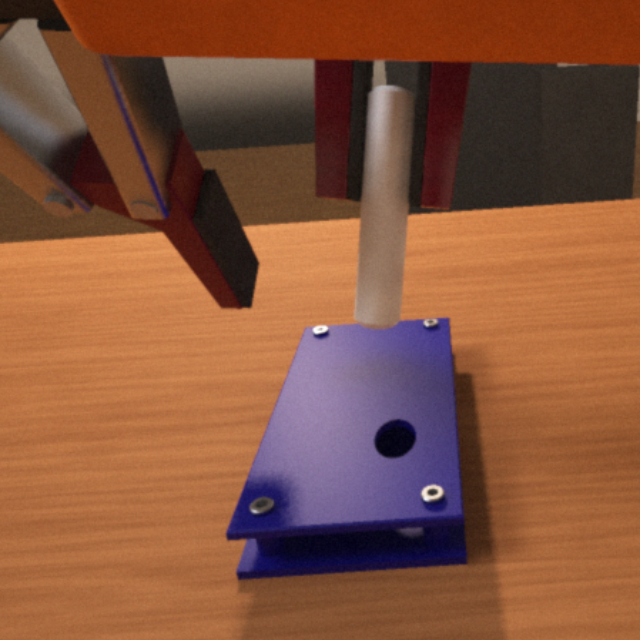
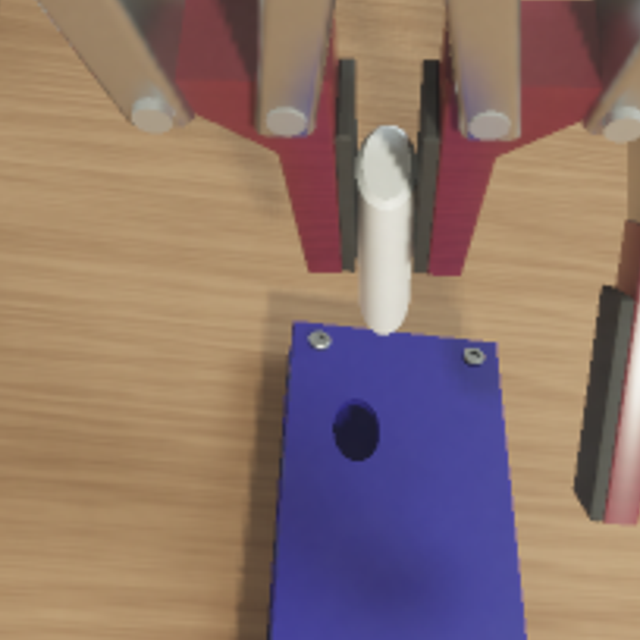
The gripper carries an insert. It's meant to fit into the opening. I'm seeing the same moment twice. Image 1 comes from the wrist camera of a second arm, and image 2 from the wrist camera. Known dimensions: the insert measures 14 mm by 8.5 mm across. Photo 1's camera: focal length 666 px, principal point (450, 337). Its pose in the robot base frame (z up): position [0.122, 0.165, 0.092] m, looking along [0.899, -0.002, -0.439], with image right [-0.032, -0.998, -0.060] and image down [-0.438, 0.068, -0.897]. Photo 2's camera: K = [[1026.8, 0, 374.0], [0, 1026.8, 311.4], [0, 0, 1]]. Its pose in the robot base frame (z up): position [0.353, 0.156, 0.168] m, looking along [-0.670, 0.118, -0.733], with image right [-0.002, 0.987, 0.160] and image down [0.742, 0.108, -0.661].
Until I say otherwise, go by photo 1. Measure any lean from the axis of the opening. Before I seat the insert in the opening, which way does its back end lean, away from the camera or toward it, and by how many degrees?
Away from the camera, by 15.0 degrees.

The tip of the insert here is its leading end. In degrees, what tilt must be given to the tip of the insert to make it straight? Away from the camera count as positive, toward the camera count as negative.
+15.0°

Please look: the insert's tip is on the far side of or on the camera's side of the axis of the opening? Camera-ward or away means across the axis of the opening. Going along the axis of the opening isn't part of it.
Camera's side

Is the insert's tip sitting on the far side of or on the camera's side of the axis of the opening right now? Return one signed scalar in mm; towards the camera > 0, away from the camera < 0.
6

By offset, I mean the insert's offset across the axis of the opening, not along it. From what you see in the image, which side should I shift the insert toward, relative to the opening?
The right

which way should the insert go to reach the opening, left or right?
right

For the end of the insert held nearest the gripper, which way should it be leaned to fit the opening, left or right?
left
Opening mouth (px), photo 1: (395, 437)
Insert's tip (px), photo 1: (377, 323)
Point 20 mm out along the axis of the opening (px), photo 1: (385, 354)
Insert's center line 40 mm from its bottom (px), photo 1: (392, 97)
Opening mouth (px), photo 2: (356, 429)
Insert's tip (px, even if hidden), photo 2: (384, 299)
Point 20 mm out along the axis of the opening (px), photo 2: (373, 363)
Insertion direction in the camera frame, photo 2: [-0.16, 0.66, 0.73]
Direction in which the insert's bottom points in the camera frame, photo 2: [0.00, 0.44, 0.90]
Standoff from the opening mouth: 30 mm
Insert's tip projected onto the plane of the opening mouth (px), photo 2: (358, 402)
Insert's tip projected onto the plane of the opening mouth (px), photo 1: (392, 455)
